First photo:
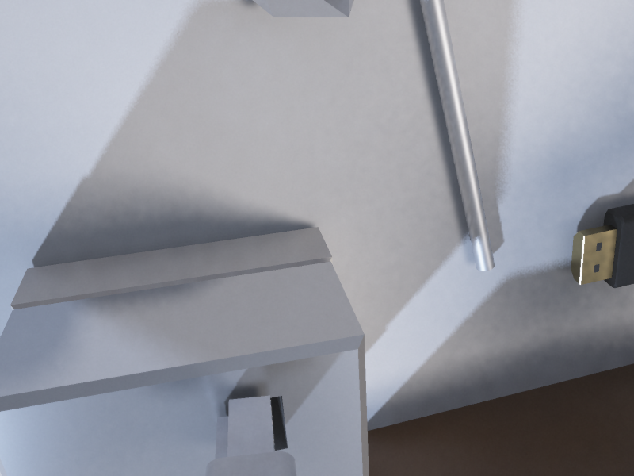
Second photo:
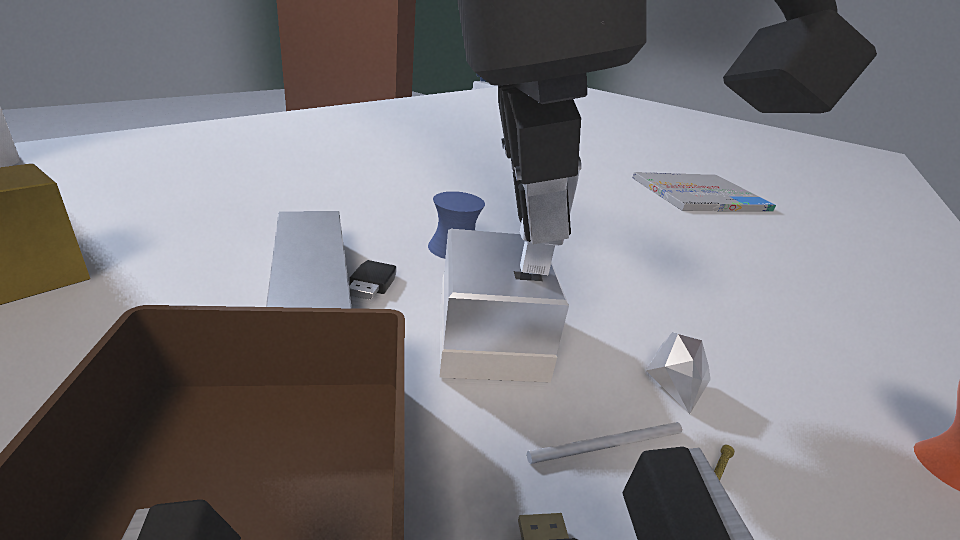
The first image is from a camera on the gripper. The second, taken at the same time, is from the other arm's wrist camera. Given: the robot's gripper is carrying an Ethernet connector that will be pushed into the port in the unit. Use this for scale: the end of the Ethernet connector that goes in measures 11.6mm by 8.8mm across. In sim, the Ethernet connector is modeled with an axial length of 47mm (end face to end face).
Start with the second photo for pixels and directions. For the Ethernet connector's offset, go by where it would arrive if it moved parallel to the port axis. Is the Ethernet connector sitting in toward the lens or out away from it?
out
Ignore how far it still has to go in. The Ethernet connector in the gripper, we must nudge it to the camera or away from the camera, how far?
To the camera, 3 mm.
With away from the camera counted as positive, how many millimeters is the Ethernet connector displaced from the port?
3 mm
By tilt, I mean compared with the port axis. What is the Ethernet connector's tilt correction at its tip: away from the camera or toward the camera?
The tip needs 5.0° away from the camera.
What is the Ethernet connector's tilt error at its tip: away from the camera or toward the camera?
The tip is off by 5.0° toward the camera.
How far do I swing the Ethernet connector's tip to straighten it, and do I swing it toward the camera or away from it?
5.0°, away from the camera
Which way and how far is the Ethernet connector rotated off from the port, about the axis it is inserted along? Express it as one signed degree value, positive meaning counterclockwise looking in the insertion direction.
-1.8°
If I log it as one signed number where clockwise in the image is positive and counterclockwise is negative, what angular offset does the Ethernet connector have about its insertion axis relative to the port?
1.8°
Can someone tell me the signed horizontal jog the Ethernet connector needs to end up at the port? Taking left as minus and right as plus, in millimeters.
-2 mm
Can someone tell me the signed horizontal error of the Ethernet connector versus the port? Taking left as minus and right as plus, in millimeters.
+2 mm
